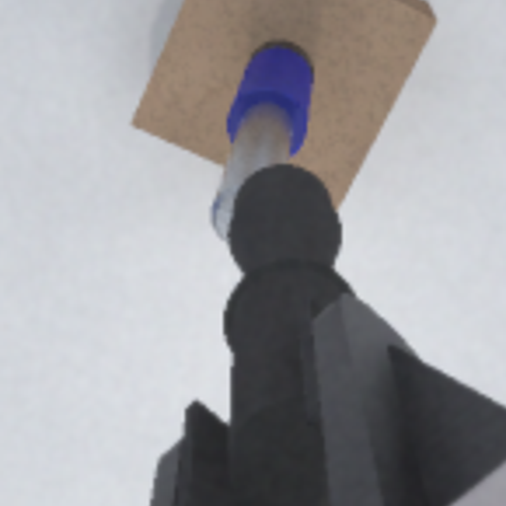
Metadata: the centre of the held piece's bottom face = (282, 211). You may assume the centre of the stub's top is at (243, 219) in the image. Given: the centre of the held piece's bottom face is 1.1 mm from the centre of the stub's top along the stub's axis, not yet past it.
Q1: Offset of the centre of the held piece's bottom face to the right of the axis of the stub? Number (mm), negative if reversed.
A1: 6.2

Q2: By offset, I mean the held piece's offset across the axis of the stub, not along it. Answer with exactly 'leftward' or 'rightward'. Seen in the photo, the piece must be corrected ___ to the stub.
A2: leftward

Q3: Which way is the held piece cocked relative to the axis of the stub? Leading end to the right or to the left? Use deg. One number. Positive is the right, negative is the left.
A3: -4

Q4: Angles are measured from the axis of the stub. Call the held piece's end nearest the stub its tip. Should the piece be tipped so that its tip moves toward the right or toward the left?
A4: Its tip should move toward the right.

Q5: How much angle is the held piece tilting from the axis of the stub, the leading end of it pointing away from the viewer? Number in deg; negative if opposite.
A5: 2

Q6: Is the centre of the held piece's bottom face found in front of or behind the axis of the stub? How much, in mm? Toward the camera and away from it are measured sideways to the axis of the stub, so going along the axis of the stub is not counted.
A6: In front, 3.3 mm

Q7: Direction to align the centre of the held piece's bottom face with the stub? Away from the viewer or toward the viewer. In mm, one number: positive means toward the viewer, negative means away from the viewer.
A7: -3.3

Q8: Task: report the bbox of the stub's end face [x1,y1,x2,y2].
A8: [216, 193, 271, 244]

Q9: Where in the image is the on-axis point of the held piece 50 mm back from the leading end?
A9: (294, 341)

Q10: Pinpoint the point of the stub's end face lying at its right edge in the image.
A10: (271, 224)

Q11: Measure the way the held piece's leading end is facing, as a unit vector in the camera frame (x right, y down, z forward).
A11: [0.01, -0.45, 0.89]

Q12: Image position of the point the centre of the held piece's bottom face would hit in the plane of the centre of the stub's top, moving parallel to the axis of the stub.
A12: (283, 208)

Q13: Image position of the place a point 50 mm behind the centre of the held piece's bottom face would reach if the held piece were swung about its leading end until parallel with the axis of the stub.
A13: (261, 348)
